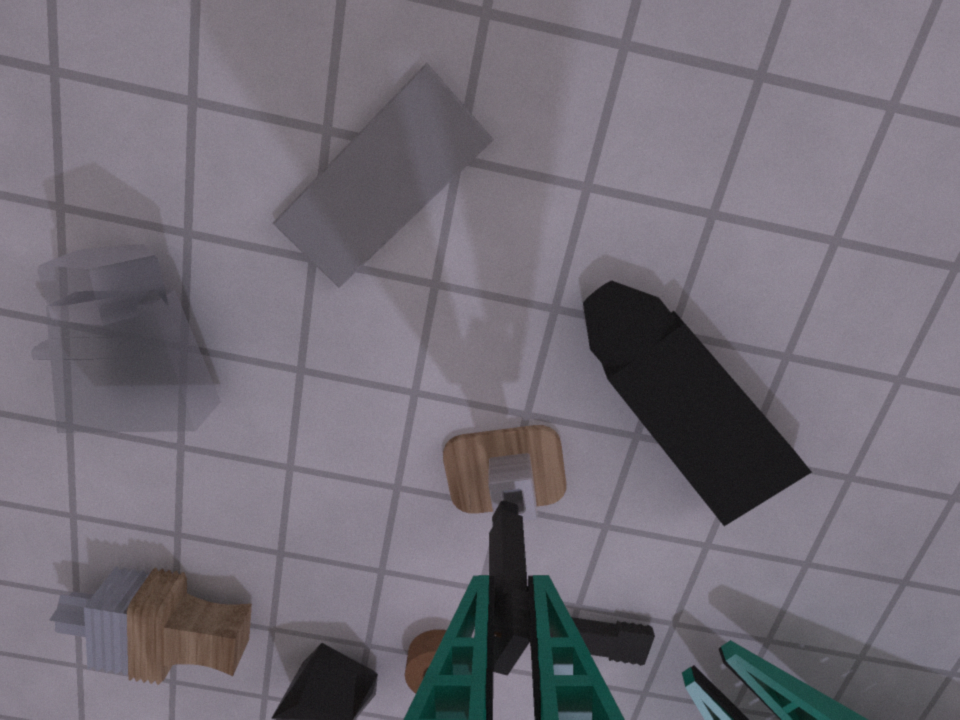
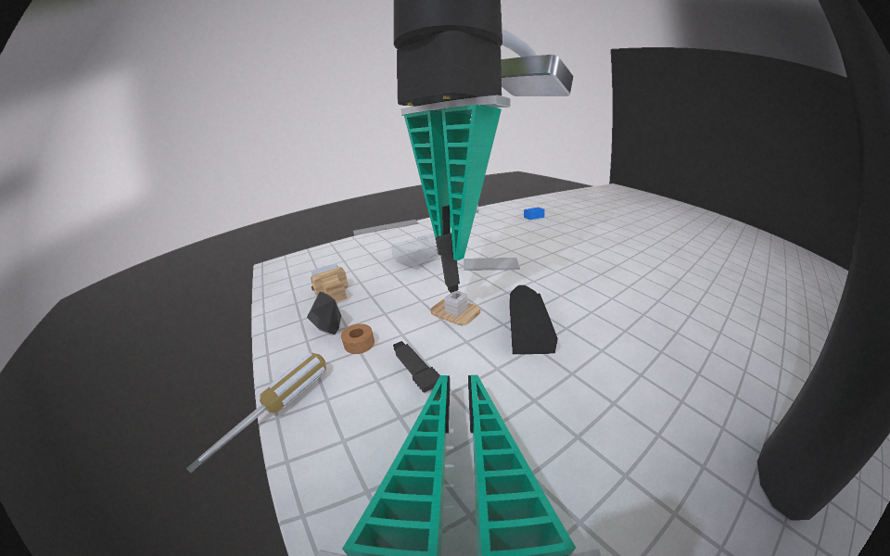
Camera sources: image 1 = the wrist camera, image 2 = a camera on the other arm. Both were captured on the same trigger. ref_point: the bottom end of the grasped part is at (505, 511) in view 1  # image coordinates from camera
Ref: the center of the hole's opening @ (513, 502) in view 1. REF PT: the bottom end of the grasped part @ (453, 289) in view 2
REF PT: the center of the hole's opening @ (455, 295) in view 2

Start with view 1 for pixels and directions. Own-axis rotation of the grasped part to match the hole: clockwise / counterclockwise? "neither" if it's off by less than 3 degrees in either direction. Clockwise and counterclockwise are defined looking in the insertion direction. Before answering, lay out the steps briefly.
Across its tip, its midline runs from (496, 508) to (513, 513)
Matched to the hole, that would run from (495, 512) to (514, 509)
So it's rolled about 31° clockwise
So: Counterclockwise

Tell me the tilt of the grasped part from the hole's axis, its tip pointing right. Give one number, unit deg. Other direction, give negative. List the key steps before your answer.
Tip at (505, 511)
30 mm back along its center line: (508, 593)
If it were straight, that would be at (506, 583)
The difference has a component of 1.5 px right
At about 4.0 px/mm, that's 1.5 / 4.0 = 0.4 mm
Its back end leans asin(0.4 / 30) = 1° that way, so its tip points left
So: -1

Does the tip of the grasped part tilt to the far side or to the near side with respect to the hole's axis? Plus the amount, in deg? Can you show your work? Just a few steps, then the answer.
If it were straight, the grasped part would be seen about 36° from end-on
It's seen about 43° from end-on
Its back end leans 43 - 36 = 7° to the far side, so its tip points to the near side
So: 7 degrees to the near side

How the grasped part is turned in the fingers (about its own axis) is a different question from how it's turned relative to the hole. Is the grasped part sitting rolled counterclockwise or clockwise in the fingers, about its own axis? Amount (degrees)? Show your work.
Across its tip, its midline runs from (496, 508) to (513, 513)
Square in the fingers, that would run from (495, 511) to (514, 510)
So it's rolled about 24° clockwise
So: 24 degrees clockwise

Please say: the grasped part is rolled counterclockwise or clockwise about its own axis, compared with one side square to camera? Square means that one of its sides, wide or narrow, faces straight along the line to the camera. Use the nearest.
Clockwise

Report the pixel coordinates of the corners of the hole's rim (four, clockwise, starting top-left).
(501, 491), (521, 489), (525, 512), (505, 514)

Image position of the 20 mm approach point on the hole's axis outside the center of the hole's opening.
(514, 545)

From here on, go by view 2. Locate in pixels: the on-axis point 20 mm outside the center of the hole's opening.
(454, 273)

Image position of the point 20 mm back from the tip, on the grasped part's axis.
(450, 268)

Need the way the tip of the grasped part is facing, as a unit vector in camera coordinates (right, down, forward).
[0.13, 0.83, 0.54]

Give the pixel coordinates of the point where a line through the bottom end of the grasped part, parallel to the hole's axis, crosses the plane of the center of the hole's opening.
(453, 294)

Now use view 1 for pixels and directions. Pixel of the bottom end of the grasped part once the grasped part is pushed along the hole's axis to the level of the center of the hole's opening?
(504, 502)
